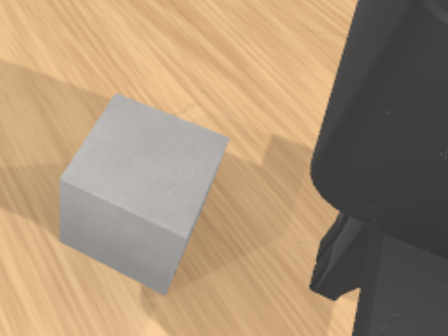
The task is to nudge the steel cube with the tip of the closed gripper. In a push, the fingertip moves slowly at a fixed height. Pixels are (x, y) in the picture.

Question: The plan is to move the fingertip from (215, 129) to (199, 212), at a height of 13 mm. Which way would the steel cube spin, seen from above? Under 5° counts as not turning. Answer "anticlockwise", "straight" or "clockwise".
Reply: clockwise
